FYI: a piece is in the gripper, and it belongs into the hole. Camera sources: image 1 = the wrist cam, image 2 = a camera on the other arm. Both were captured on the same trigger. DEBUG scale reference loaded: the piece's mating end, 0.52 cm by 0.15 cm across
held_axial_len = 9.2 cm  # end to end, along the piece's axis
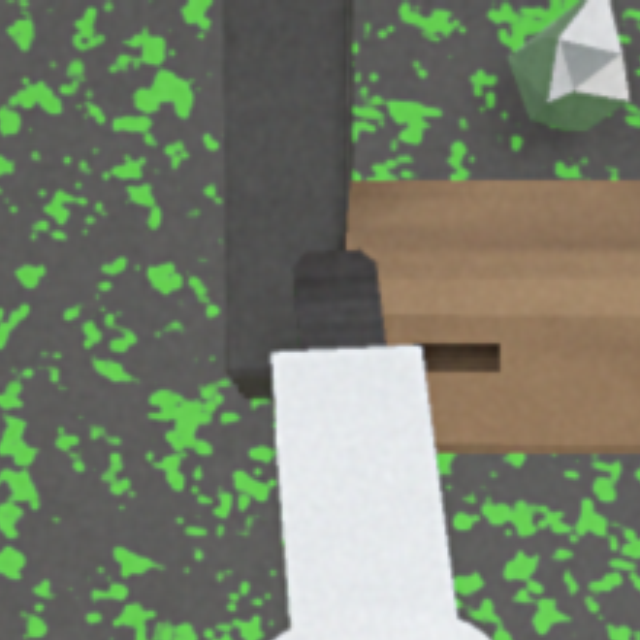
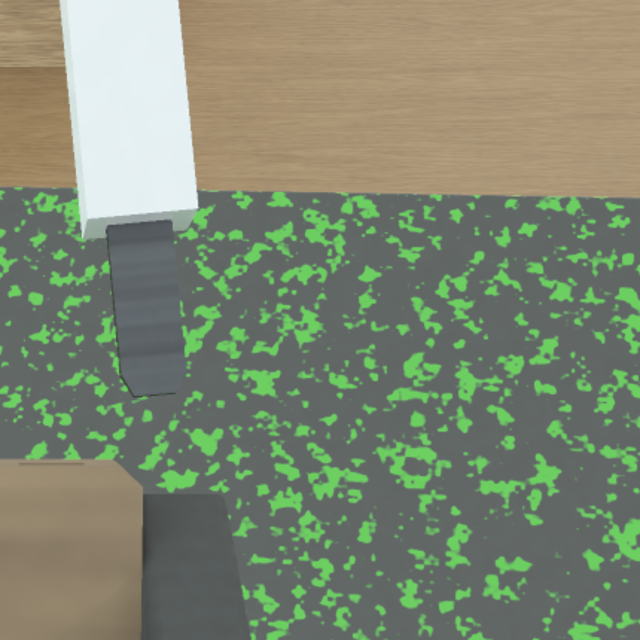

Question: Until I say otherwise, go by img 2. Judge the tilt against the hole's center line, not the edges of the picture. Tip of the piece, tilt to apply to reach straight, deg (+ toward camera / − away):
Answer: -9°
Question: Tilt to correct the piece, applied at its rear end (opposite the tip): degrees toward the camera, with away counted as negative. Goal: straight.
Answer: 9°
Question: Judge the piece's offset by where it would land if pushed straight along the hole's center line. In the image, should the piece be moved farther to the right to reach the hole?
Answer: No
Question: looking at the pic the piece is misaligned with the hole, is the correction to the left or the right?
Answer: to the left
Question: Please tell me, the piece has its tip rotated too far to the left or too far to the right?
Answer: Too far to the right.
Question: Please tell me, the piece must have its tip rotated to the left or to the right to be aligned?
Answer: To the left.
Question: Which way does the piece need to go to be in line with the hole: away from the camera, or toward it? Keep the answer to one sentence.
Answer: It needs to go away from the camera.
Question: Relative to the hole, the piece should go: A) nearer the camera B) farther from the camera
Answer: B
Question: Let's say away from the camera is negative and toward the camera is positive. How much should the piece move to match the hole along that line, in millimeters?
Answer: -9.6 mm
